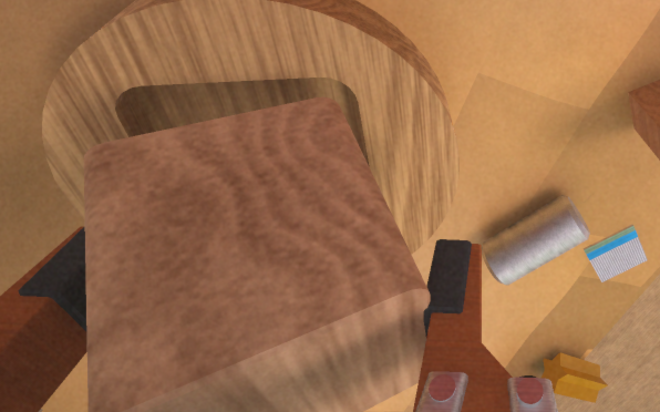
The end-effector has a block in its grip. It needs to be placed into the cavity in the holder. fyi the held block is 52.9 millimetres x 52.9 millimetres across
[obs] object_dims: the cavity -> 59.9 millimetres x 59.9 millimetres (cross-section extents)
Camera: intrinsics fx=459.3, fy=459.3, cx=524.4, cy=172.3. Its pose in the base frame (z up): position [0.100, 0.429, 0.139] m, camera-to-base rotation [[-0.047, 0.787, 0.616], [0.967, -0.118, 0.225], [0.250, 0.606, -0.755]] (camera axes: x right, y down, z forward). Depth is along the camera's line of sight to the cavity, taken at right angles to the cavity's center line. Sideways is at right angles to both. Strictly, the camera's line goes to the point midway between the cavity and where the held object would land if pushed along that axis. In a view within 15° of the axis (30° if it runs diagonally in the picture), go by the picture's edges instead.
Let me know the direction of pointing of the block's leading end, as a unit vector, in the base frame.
[-0.21, -0.29, -0.93]
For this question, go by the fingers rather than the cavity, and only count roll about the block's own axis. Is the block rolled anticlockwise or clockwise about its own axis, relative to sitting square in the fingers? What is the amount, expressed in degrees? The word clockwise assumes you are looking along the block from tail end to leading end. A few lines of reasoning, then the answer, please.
Across its leading end, its midline runs from x=137, y=219 to x=346, y=161
Square in the fingers, that would run from x=144, y=226 to x=344, y=154
So it's rolled about 7° clockwise
So: 7 degrees clockwise
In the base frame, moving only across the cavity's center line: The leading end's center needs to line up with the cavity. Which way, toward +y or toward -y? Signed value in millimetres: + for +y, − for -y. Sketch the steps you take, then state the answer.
Move to the right ≈ 2.2 mm, along [0.46, 0.89, 0.00]
Move further from the camera ≈ 5.2 mm, along [0.89, -0.46, 0.00]
y: 2.2 × 0.89 + 5.2 × -0.46 = -0.4 mm
So: -0.4
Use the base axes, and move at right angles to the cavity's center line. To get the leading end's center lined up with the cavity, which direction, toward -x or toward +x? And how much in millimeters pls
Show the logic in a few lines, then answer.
Move to the right ≈ 2.2 mm, along [0.46, 0.89, 0.00]
Move further from the camera ≈ 5.2 mm, along [0.89, -0.46, 0.00]
x: 2.2 × 0.46 + 5.2 × 0.89 = 5.6 mm
So: 5.6 mm +x
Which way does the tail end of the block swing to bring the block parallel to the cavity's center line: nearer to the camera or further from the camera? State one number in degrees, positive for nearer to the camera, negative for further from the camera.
3
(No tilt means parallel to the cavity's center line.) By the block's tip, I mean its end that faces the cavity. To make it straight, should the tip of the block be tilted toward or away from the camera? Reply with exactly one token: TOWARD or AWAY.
AWAY
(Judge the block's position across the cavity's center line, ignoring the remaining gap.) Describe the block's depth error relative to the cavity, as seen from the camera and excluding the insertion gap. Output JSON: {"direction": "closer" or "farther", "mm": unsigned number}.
{"direction": "closer", "mm": 5.2}
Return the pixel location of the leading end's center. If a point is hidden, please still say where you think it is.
x=251, y=188
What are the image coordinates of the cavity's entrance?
x=265, y=170
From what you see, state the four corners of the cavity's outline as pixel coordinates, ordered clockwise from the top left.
x=101, y=87, x=353, y=75, x=380, y=227, x=191, y=251
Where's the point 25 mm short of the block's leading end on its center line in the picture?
x=272, y=260
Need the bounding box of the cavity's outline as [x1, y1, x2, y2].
[101, 75, 380, 251]
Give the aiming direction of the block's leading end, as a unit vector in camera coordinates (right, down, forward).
[-0.50, -0.69, 0.51]
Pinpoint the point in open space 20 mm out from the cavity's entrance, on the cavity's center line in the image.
x=253, y=214
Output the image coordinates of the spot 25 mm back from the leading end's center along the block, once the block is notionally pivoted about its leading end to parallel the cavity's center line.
x=230, y=256
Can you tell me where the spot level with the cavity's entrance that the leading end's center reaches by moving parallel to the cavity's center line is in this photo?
x=262, y=155
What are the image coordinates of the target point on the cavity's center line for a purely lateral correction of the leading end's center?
x=256, y=203
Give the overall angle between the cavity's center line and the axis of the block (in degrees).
21
